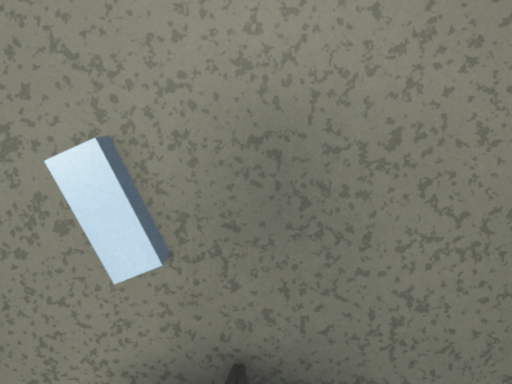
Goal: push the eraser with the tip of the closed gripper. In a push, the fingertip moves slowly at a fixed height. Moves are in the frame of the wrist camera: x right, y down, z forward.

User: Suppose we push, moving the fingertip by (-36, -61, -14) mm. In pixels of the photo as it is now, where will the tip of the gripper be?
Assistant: (143, 229)

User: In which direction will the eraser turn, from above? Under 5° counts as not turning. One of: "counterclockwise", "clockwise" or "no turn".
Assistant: counterclockwise
